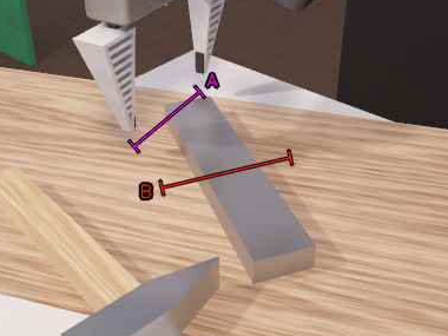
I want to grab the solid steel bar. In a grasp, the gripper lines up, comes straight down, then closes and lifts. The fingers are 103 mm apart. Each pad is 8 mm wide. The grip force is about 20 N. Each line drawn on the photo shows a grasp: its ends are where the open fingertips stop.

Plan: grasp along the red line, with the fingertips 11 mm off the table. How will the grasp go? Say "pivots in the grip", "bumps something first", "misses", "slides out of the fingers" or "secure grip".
secure grip
